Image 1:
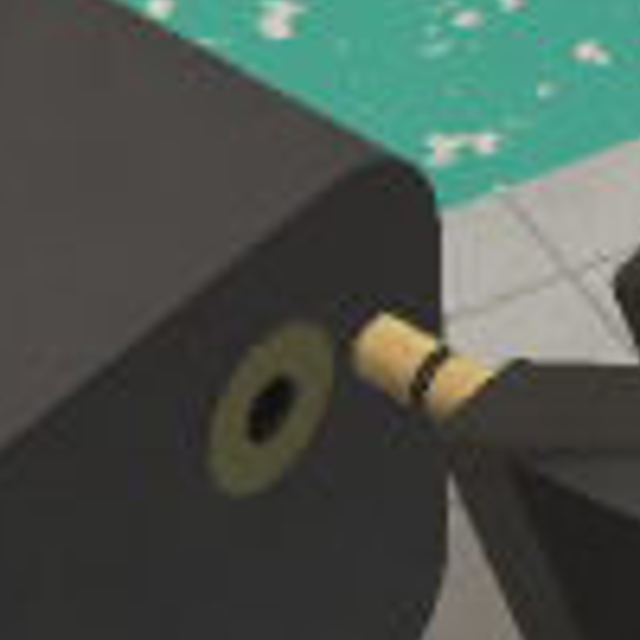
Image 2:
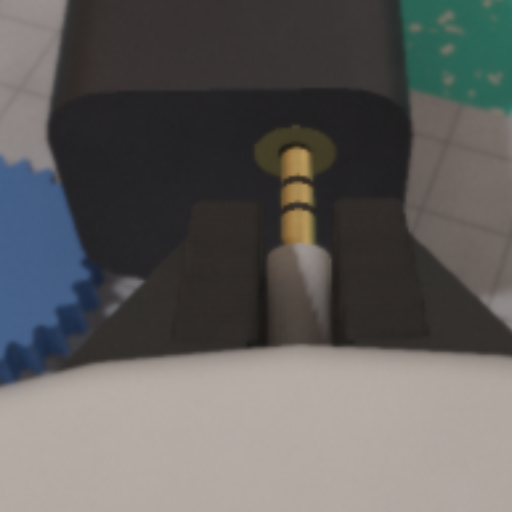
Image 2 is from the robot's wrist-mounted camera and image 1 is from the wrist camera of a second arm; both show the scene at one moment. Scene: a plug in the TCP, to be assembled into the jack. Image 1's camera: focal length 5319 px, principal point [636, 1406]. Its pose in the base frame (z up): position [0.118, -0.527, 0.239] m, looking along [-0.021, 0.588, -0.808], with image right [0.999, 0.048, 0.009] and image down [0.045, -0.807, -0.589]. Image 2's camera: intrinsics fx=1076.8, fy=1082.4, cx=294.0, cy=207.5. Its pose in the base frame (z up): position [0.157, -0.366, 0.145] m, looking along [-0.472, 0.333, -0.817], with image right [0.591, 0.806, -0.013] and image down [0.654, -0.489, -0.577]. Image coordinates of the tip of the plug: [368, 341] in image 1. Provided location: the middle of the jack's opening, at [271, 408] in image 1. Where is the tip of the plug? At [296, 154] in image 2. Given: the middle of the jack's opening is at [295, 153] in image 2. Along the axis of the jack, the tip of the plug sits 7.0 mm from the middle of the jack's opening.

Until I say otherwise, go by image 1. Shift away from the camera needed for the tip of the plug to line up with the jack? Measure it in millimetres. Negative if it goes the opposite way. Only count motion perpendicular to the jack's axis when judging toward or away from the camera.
6.6
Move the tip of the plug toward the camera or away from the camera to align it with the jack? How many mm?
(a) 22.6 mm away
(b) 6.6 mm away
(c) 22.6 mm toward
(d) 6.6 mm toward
b
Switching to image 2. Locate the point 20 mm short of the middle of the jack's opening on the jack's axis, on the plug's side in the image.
[296, 295]
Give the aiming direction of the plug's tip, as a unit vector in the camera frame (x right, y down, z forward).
[-0.01, -0.82, 0.57]
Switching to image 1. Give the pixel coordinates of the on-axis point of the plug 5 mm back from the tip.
[443, 384]
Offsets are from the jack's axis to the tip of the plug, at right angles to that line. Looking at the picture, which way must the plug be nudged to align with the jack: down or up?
Down
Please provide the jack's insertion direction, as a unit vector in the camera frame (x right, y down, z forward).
[-0.78, -0.51, 0.36]
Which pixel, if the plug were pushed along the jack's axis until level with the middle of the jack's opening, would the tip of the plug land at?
[266, 283]
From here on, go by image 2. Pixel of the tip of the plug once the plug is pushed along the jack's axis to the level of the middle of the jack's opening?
[296, 106]
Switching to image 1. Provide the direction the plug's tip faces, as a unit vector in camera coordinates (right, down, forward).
[-0.79, -0.51, 0.35]
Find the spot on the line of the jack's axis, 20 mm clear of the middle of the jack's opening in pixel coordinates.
[563, 579]
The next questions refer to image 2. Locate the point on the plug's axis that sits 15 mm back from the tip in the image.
[298, 269]
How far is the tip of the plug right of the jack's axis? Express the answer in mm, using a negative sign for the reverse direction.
0.2
